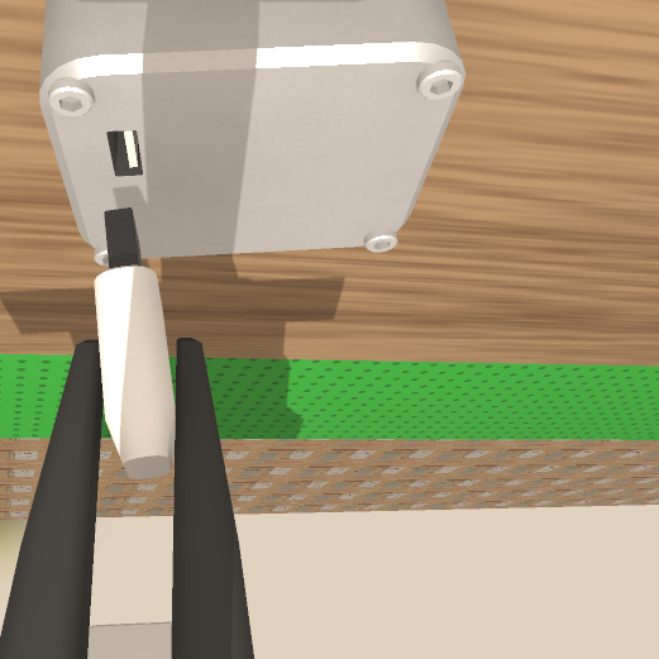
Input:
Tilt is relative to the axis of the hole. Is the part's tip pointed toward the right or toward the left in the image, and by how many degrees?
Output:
Toward the left, 5°

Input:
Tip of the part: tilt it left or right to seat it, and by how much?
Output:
Right by 5°

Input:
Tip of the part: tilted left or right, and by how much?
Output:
Left by 5°

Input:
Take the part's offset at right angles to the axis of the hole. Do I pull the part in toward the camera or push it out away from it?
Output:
Pull it in toward the camera, 8.1 mm.

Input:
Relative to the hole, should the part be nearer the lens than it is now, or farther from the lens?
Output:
Nearer

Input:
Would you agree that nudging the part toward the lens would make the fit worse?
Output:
No
